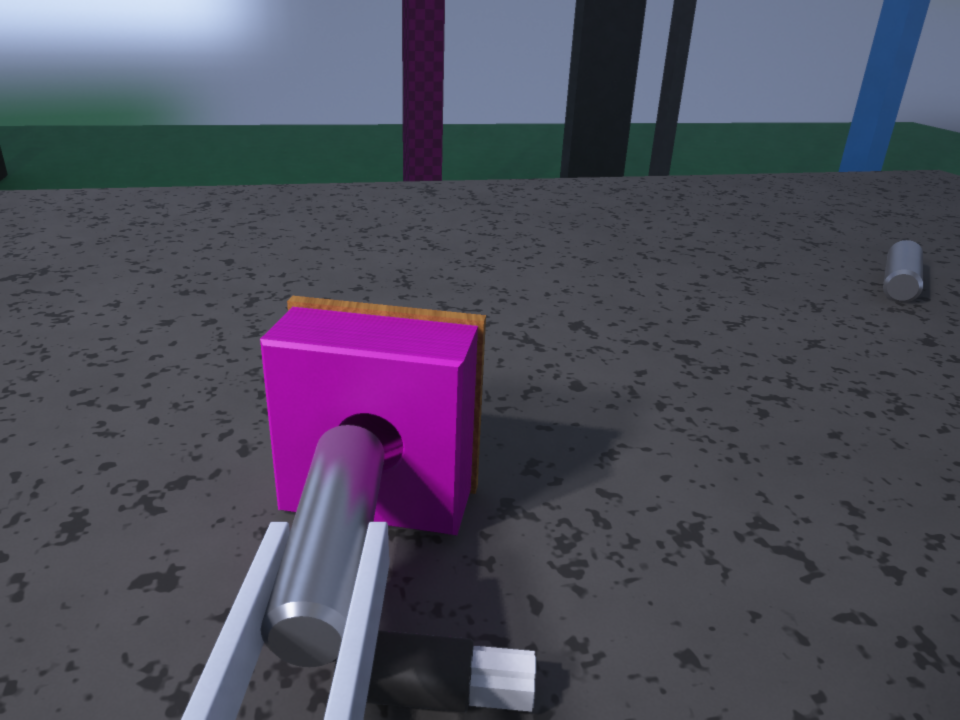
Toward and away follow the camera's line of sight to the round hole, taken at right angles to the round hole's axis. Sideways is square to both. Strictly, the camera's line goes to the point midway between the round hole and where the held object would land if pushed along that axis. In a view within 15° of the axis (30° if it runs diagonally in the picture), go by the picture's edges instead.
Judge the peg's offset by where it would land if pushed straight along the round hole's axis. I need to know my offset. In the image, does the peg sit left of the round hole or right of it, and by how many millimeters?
Left of it, 3.9 mm
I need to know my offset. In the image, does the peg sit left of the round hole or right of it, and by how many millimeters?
Left of it, 3.9 mm
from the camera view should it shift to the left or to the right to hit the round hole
to the right
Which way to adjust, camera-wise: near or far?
Near.
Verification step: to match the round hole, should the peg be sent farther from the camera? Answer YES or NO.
NO
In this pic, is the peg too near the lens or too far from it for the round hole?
Too far
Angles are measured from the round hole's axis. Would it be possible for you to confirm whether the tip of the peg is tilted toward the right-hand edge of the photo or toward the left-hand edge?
It is tilted toward the left-hand edge.
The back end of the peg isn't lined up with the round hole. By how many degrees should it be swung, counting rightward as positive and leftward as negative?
-10°
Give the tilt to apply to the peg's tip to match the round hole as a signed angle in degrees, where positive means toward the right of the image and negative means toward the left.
+10°
